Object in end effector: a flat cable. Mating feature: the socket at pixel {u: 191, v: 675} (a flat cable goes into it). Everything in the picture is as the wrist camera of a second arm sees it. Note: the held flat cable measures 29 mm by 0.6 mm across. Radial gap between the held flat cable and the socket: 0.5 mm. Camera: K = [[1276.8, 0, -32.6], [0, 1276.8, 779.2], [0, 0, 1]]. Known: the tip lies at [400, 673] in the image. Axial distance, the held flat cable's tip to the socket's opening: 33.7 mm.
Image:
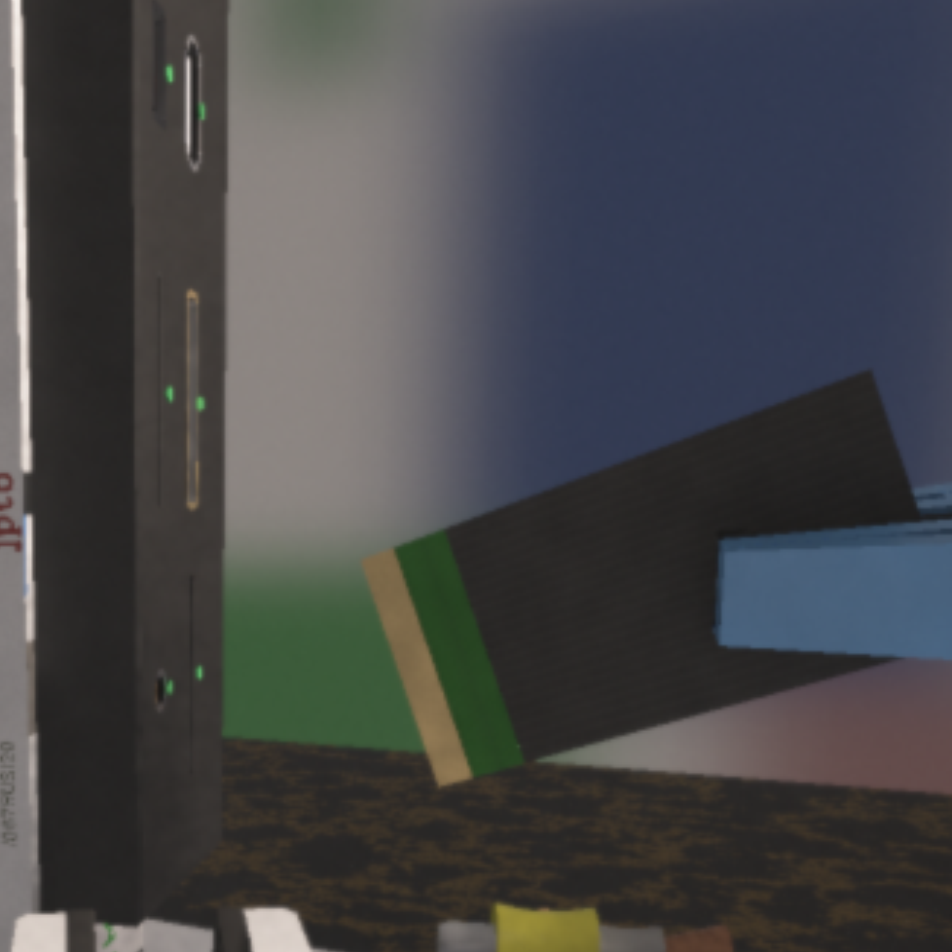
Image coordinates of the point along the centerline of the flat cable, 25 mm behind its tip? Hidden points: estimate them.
[622, 601]

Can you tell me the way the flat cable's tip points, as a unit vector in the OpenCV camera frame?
[-0.82, 0.28, 0.49]

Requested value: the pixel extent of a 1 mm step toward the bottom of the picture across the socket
6.5

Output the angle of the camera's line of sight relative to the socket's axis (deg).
76.0

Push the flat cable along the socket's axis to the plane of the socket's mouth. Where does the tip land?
[130, 668]

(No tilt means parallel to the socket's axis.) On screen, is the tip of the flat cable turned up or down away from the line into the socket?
down

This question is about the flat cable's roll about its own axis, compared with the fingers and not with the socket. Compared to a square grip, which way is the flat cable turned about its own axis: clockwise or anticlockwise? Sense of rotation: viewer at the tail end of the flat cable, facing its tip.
clockwise

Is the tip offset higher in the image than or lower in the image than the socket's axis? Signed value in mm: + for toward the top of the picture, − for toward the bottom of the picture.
+0.8

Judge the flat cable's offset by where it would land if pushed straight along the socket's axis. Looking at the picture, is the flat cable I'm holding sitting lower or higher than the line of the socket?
higher

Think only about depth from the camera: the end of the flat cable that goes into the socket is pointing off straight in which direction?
Away from the camera

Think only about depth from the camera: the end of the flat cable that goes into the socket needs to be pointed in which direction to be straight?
Toward the camera

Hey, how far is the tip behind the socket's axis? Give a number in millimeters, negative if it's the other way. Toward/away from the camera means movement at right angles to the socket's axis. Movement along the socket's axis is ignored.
-32.5

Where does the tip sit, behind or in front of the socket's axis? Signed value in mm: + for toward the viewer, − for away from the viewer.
+32.5
